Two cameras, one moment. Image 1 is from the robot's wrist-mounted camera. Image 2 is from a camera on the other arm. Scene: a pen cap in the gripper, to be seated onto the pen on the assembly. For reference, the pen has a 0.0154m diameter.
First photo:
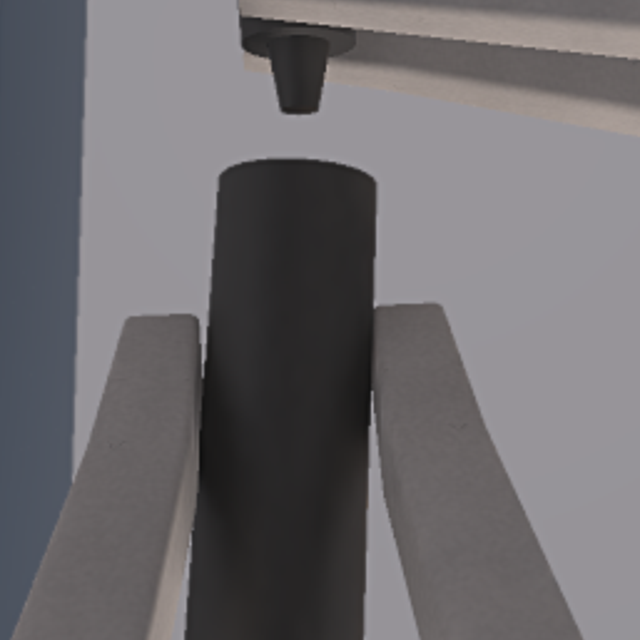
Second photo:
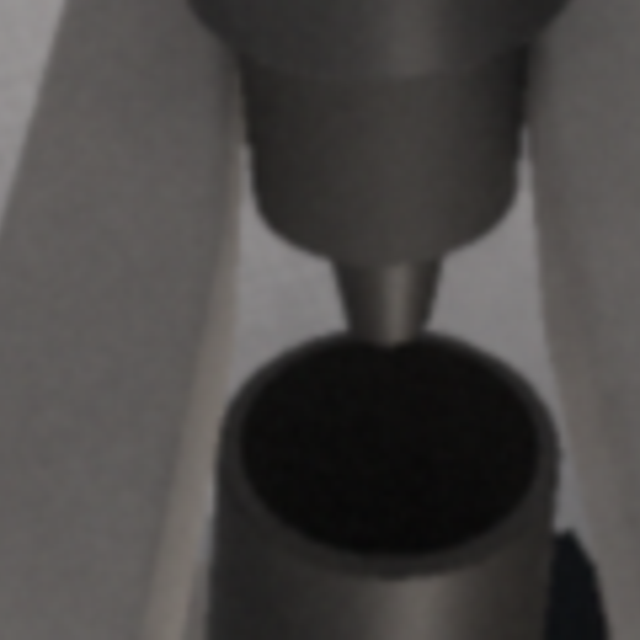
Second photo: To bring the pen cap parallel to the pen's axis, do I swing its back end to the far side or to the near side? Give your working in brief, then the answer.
Leading end at (390, 442)
10 mm back along its center line: (378, 583)
If it were straight, that would be at (392, 591)
The difference has a component of 8.8 px to the far side
At about 13.24 px/mm, that's 8.8 / 13.24 = 0.7 mm
Its back end leans asin(0.7 / 10) = 4° that way, so its leading end points to the near side
=> Near side
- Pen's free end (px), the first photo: (299, 110)
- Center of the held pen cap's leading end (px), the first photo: (298, 180)
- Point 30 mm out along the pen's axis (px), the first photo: (303, 369)
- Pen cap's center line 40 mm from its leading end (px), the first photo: (279, 544)
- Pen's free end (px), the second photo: (388, 314)
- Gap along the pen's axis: 8.4 mm
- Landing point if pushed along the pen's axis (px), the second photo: (388, 311)
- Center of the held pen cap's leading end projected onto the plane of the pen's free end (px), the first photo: (297, 110)

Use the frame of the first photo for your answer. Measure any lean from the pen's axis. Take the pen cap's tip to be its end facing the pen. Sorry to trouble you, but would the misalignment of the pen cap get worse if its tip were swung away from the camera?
Yes
